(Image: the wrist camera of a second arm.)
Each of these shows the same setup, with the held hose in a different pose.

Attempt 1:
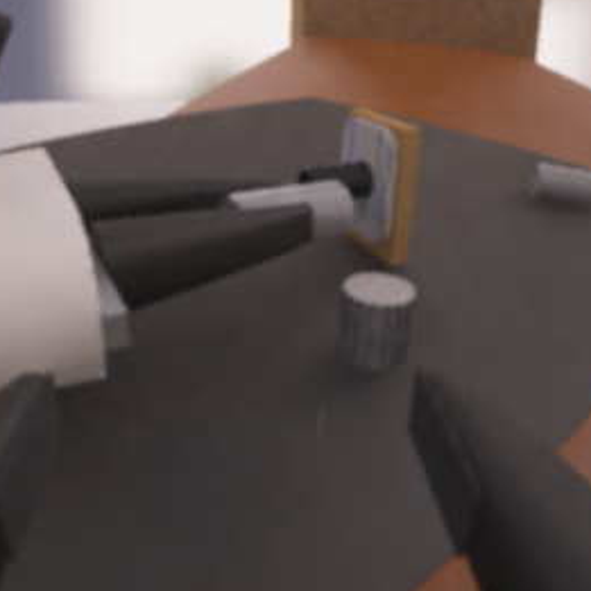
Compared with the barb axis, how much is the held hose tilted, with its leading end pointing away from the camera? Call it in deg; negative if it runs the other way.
3.1

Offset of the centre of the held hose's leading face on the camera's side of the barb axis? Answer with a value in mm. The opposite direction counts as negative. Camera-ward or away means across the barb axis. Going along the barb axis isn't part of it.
29.9
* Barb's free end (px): (305, 185)

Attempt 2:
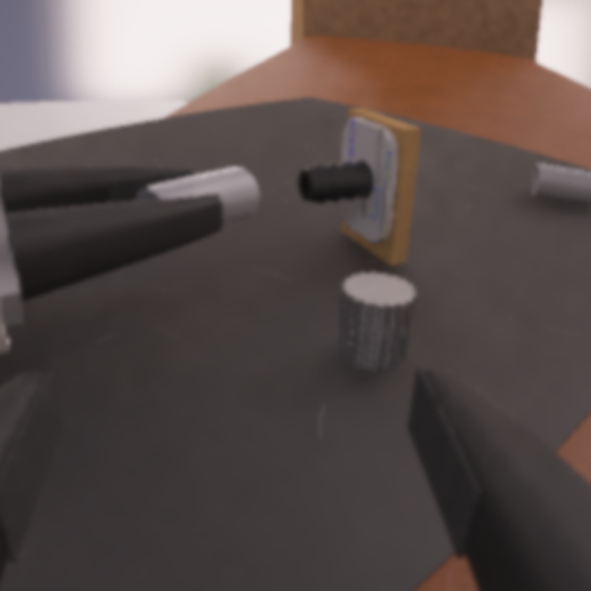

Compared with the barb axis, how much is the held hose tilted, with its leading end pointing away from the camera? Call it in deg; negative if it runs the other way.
17.6

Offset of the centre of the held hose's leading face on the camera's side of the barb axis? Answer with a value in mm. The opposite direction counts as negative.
0.0
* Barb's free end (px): (305, 185)

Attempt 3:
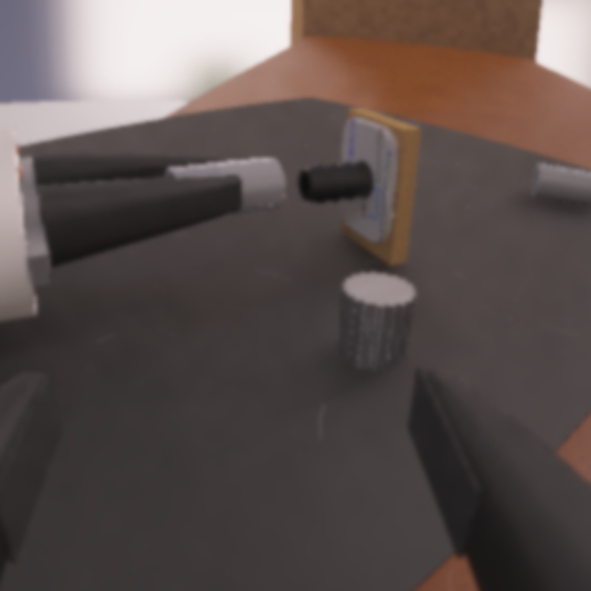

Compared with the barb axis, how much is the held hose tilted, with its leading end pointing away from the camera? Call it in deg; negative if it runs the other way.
0.3

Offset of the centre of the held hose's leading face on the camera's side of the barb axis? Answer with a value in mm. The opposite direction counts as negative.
0.4
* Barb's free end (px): (305, 185)

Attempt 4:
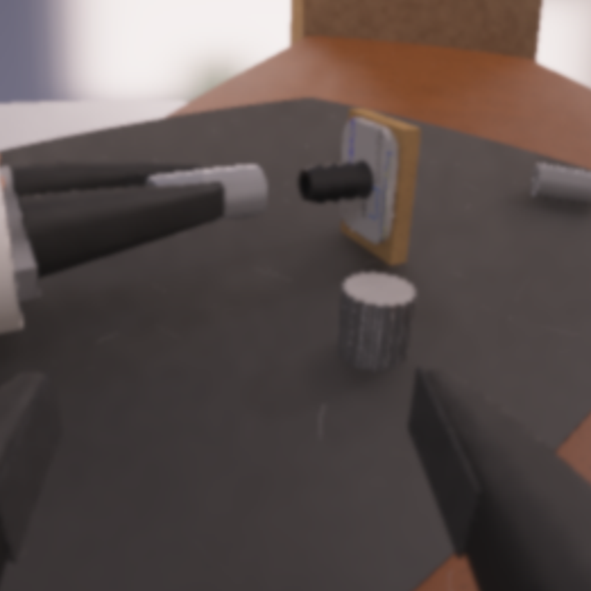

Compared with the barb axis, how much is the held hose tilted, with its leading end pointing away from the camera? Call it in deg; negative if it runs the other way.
0.0

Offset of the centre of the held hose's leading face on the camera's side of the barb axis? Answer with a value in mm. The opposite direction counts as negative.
0.0
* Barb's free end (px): (305, 185)

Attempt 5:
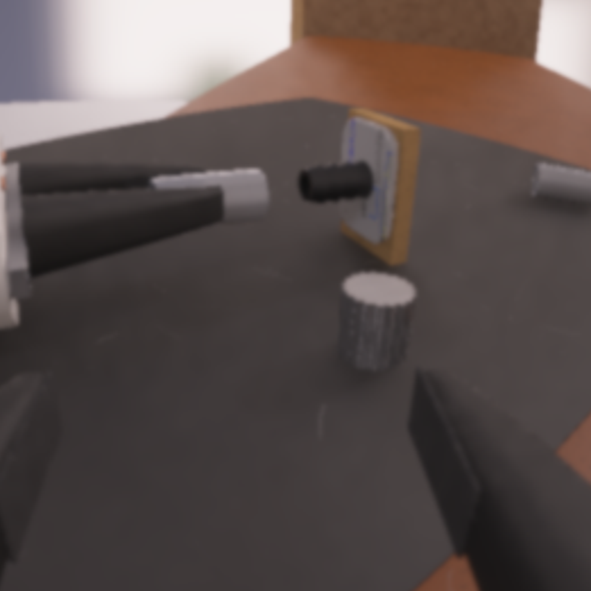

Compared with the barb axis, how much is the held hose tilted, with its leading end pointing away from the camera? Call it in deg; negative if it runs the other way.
-3.0

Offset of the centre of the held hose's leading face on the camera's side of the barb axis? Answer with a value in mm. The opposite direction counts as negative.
-0.7
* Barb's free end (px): (305, 185)

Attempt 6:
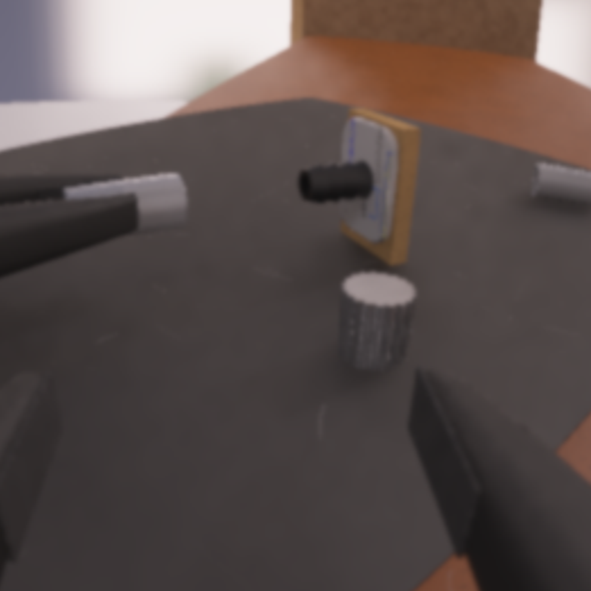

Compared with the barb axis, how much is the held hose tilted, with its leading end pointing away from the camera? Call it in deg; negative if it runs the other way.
0.0

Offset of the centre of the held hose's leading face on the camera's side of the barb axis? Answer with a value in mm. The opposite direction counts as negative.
0.0
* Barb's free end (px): (305, 185)

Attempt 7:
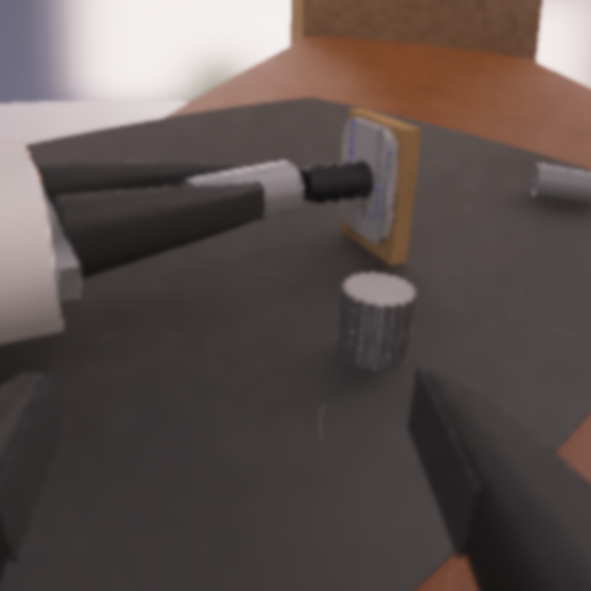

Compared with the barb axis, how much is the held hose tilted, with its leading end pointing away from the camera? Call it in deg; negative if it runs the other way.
6.6

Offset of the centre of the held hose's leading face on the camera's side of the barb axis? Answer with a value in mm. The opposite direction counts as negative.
6.1
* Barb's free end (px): (305, 185)

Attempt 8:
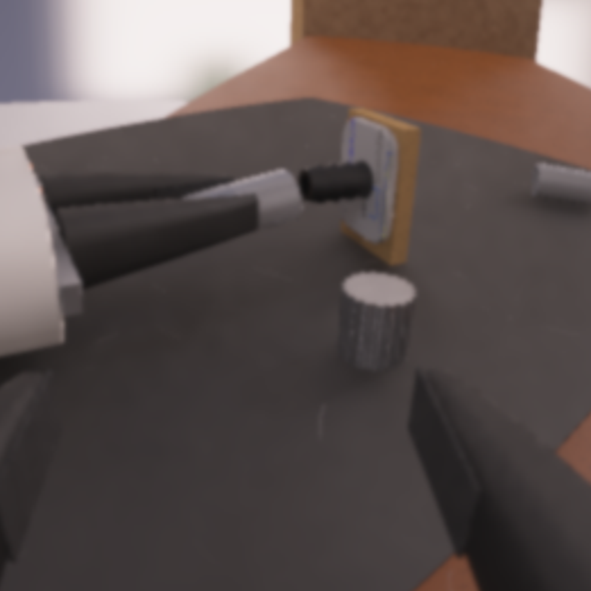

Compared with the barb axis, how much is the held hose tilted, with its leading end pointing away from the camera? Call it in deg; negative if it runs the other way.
-3.1

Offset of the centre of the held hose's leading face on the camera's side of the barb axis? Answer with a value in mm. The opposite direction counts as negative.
5.0
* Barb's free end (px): (305, 185)
